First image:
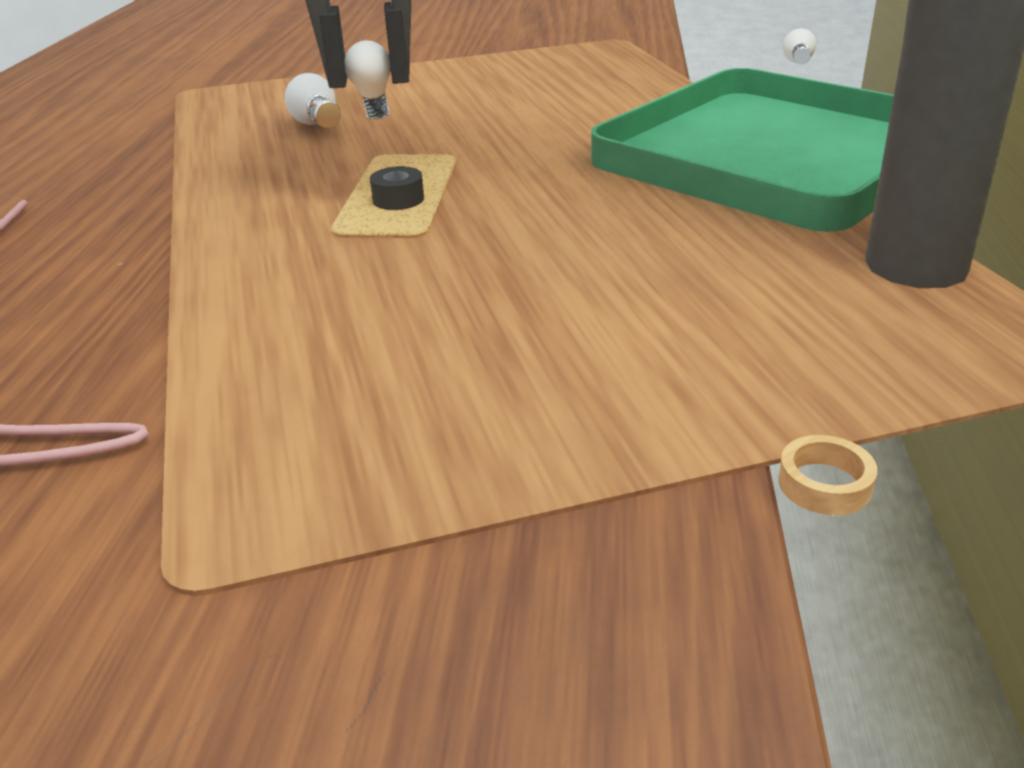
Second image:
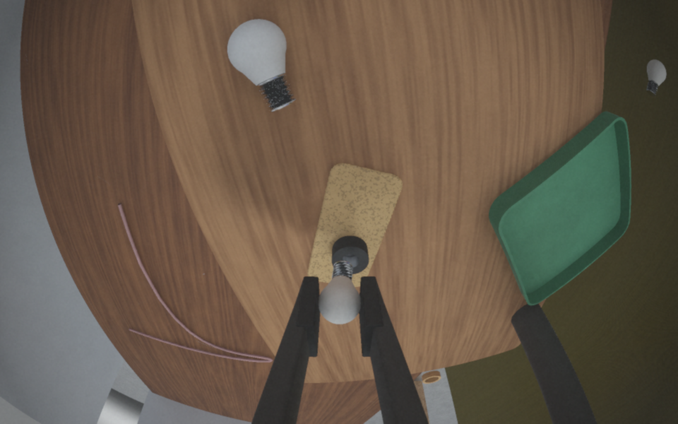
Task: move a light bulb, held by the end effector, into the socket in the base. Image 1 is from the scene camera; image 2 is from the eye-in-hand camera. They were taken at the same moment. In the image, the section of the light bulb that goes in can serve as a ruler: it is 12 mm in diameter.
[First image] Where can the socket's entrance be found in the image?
(395, 175)

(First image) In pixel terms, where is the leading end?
(378, 114)

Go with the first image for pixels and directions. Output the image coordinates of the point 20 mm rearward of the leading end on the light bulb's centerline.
(370, 77)

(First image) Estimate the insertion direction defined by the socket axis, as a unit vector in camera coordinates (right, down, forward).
[0.04, 0.82, 0.56]

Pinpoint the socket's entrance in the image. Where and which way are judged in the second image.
(350, 261)

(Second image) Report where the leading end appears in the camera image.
(343, 266)

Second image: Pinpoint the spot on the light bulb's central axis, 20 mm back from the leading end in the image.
(340, 293)

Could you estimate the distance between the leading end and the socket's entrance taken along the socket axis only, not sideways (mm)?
26

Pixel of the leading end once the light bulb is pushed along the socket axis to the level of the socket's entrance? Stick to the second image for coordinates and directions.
(342, 240)

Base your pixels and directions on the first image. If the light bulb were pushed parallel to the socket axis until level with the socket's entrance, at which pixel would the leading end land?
(384, 163)

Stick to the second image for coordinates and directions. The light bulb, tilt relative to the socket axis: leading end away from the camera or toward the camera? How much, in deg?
6.9° toward

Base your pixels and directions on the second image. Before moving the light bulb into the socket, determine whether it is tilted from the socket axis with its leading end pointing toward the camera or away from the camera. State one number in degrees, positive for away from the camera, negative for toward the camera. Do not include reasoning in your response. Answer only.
-6.9

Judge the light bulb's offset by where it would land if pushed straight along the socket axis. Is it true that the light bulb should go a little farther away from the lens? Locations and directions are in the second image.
Yes

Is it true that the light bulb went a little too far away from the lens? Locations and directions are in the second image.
No

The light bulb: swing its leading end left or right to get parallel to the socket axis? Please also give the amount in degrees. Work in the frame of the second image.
4.8° left

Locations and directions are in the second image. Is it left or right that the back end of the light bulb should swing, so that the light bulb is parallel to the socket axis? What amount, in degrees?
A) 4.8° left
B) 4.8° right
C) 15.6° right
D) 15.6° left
B

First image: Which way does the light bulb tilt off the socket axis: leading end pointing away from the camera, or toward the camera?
away

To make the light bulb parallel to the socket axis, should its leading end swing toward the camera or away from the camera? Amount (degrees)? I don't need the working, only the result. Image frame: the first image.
7.0° toward

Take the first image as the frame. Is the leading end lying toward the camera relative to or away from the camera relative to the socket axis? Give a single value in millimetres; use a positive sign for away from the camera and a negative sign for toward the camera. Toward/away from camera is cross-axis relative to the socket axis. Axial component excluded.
19

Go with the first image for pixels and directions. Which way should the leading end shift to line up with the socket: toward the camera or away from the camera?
toward
